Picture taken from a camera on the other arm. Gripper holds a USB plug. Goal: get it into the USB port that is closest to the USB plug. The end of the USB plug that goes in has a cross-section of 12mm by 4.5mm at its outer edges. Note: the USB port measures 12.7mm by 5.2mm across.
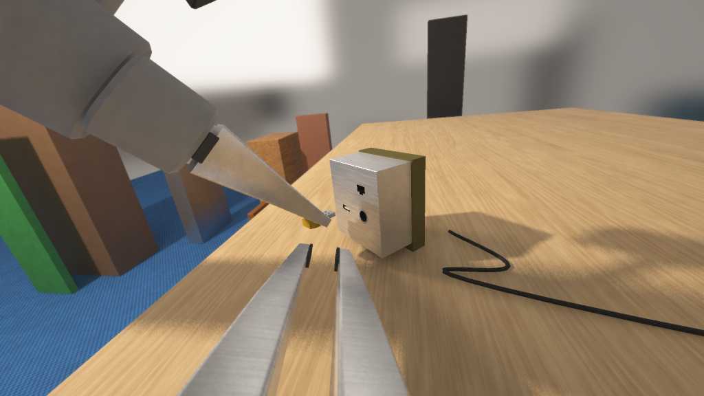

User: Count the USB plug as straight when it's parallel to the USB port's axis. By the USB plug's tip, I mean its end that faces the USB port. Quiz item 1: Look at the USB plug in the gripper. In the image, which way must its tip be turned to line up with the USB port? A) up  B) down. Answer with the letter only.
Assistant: B
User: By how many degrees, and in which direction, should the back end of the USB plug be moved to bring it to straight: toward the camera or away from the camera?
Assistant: 7.0°, away from the camera
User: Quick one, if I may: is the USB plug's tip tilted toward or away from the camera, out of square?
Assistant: Away
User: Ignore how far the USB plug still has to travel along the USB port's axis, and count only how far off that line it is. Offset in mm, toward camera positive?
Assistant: -5.7 mm
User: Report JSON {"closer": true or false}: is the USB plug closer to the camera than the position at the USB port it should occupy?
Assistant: {"closer": false}
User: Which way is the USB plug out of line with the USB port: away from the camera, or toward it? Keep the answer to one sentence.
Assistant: It is out of line away from the camera.
